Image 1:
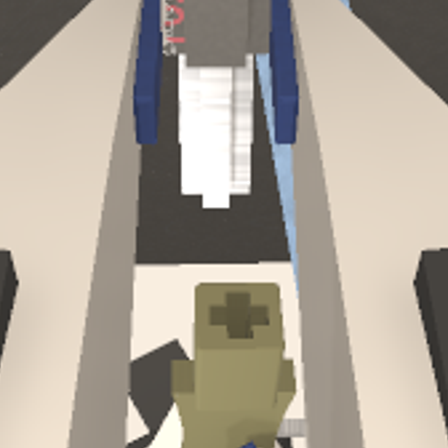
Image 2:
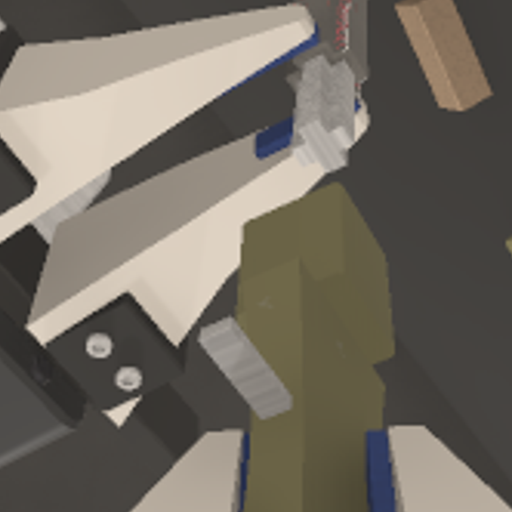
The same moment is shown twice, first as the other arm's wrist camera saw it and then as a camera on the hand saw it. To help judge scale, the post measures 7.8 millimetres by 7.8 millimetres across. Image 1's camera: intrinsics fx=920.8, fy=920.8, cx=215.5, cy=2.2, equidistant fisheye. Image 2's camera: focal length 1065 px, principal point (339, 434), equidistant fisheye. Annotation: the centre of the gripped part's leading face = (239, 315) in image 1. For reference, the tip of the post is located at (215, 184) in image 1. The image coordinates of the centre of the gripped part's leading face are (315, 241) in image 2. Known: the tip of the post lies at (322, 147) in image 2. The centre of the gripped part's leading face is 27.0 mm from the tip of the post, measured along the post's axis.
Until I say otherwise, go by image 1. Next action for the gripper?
Shift the gripped part 3 mm left and 2 mm closer to the camera. Then guide it straight on.
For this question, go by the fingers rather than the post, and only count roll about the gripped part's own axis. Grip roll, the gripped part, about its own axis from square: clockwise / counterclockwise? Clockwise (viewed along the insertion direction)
Counterclockwise
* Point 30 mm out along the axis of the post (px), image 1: (215, 337)
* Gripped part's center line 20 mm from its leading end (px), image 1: (232, 390)
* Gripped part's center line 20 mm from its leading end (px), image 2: (317, 363)
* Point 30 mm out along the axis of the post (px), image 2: (315, 283)
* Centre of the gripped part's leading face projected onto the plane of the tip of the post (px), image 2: (321, 123)
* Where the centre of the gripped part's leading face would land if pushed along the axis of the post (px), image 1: (242, 174)
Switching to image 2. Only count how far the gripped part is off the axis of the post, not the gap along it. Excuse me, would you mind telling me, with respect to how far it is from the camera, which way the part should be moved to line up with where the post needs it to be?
Farther from the camera
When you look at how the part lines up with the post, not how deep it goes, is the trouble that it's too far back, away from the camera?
No
